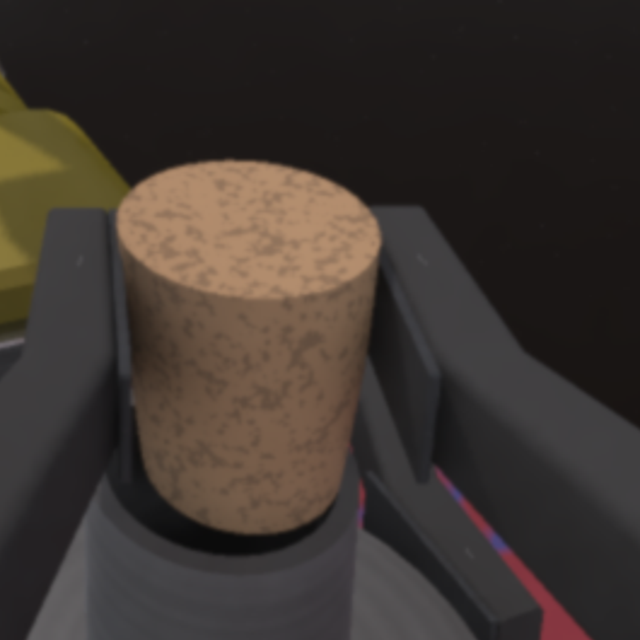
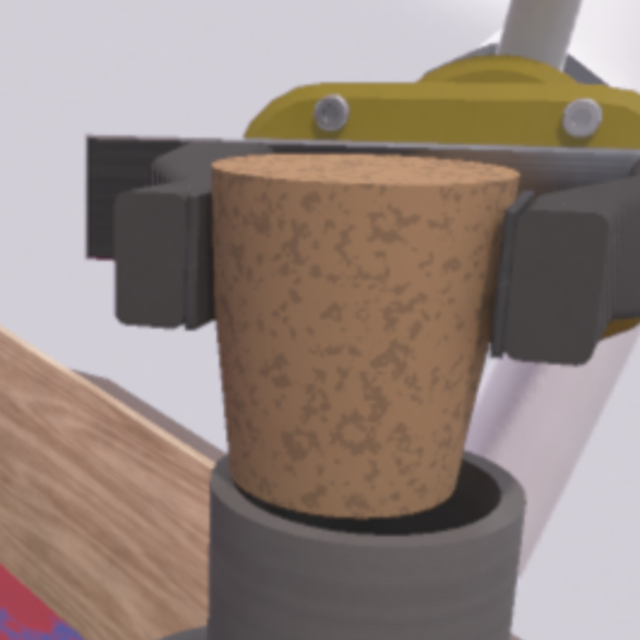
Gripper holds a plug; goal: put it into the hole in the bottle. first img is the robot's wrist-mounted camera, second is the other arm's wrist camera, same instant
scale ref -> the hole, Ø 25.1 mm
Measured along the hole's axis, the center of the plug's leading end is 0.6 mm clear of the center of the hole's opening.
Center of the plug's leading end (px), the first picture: (240, 455)
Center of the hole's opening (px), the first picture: (219, 461)
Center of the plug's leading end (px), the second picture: (340, 472)
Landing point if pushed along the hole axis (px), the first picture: (240, 460)
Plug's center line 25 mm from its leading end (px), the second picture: (359, 205)
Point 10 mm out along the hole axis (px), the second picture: (371, 379)
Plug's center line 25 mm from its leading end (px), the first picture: (245, 250)
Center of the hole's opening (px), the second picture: (364, 481)

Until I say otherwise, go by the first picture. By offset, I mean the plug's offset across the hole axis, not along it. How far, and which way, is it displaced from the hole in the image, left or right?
2.2 mm right

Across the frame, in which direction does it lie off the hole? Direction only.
right
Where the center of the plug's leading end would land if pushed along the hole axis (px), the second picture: (340, 478)

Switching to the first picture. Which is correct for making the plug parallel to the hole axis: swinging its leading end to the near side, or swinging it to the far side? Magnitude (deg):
0 degrees
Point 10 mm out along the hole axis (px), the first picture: (221, 382)

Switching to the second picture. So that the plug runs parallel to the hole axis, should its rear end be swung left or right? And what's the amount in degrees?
Left, 1 degree
